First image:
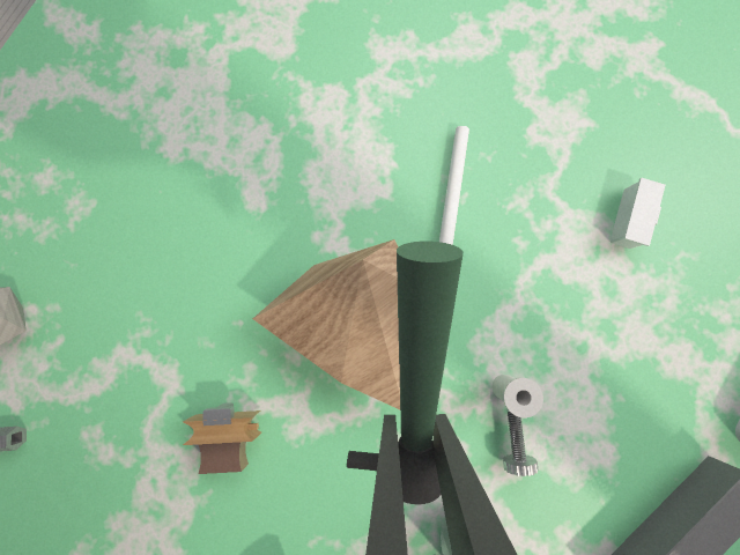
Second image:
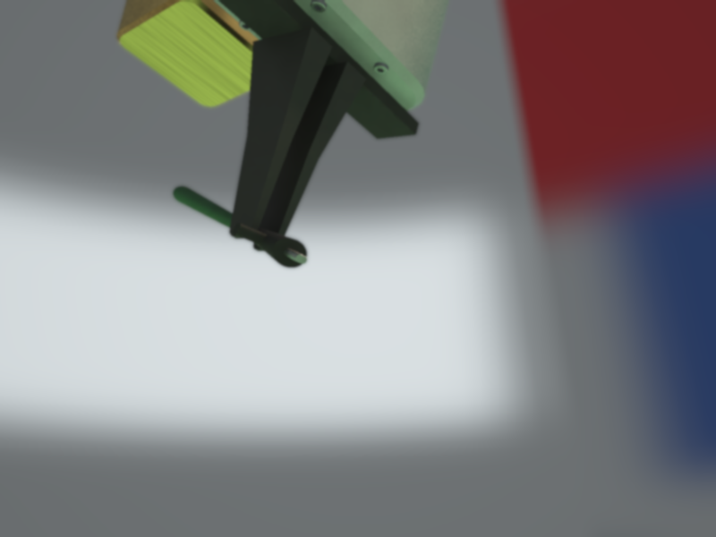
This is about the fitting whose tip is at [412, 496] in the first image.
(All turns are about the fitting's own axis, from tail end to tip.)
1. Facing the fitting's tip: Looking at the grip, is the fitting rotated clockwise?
no
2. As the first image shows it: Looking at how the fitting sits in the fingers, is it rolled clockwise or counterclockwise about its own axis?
clockwise
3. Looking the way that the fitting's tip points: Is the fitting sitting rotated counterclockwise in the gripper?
no
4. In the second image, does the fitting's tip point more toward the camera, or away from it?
toward
